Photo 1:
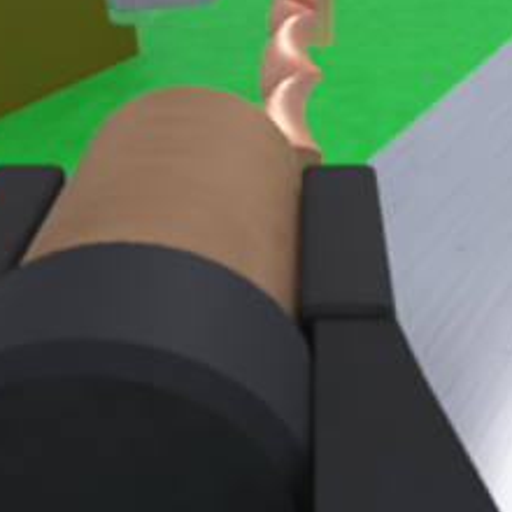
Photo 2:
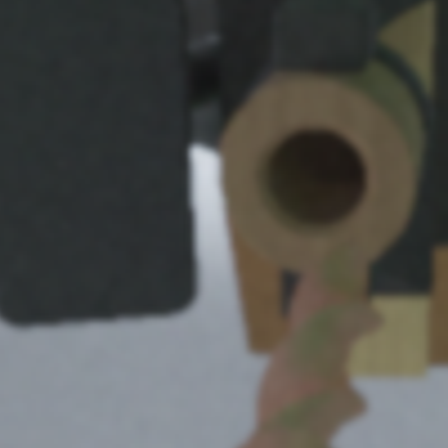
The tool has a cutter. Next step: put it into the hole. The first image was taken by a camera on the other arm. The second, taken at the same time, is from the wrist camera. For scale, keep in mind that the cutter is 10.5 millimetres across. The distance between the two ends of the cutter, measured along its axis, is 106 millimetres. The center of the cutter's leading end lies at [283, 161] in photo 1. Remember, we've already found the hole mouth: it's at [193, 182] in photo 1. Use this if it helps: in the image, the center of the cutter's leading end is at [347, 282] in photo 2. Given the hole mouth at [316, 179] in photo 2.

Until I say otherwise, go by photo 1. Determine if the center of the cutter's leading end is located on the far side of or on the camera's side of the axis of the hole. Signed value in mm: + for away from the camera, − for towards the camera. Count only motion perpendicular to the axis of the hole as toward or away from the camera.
+2.9

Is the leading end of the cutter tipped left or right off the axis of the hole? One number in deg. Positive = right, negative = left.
0

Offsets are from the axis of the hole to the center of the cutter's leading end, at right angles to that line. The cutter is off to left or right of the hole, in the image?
Right

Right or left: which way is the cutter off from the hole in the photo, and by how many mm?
Right, 10.4 mm
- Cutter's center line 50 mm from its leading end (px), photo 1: [293, 25]
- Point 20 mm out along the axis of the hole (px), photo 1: [215, 102]
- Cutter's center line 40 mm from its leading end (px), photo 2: [312, 403]
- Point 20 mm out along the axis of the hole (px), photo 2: [298, 217]
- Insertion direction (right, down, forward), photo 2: [-0.03, -0.34, 0.94]
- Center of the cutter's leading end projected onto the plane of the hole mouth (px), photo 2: [355, 255]
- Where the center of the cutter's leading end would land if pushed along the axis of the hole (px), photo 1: [279, 218]

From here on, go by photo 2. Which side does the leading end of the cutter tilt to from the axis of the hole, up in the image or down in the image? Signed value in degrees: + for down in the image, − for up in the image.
0

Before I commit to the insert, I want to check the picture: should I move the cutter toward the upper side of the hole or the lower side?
Move it toward the upper side in the picture.

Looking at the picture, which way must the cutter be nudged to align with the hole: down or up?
Up
